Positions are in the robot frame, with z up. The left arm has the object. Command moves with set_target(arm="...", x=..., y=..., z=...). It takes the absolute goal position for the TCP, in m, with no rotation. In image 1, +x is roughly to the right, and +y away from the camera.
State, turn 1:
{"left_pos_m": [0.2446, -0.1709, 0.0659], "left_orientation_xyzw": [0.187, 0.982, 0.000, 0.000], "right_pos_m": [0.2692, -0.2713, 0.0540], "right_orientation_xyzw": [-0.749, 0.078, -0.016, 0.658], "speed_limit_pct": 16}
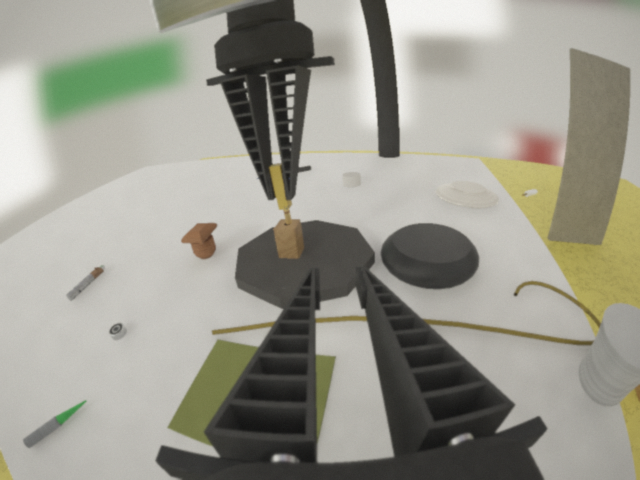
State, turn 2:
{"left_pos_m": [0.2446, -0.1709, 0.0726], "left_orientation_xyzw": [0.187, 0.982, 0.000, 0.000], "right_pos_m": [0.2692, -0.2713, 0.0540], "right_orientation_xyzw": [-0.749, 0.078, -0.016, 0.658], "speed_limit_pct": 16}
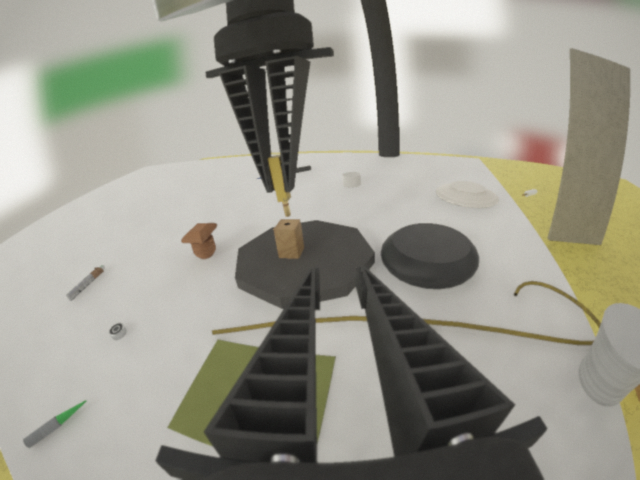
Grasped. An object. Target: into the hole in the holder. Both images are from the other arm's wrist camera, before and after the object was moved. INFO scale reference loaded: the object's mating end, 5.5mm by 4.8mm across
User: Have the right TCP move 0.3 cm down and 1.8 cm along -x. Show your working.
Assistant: Now at [0.2692, -0.2713, 0.0540]
Move by [-0.0180, 0.0000, -0.0030]
x: 0.2692 - 0.0180 = 0.2512
y: -0.2713 + 0.0000 = -0.2713
z: 0.0540 - 0.0030 = 0.0510
Final answer: set_target(arm="right", x=0.2512, y=-0.2713, z=0.0510)

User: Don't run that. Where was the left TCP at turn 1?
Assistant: [0.2446, -0.1709, 0.0659]
